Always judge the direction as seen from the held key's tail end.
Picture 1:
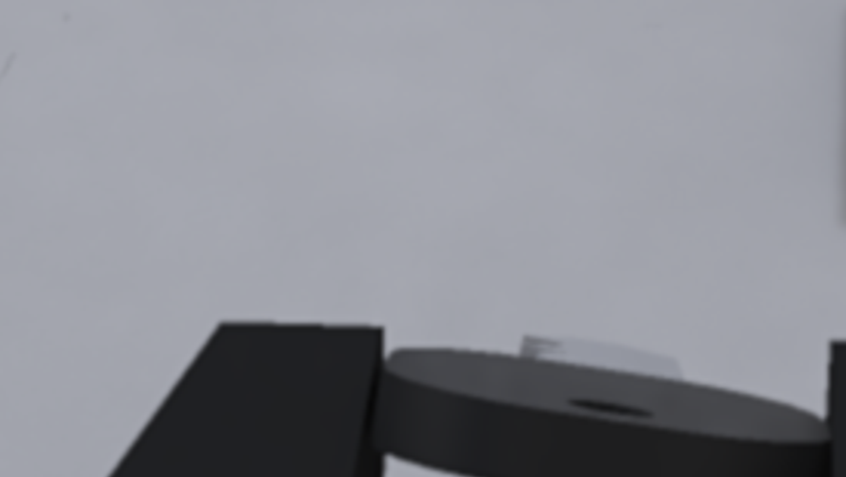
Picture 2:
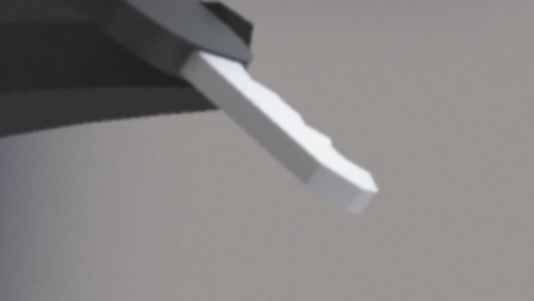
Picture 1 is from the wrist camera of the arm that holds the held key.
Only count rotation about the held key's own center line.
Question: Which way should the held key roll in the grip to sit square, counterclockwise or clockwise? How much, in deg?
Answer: counterclockwise, 7°
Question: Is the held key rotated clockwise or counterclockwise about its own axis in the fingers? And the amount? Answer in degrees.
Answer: clockwise, 7°
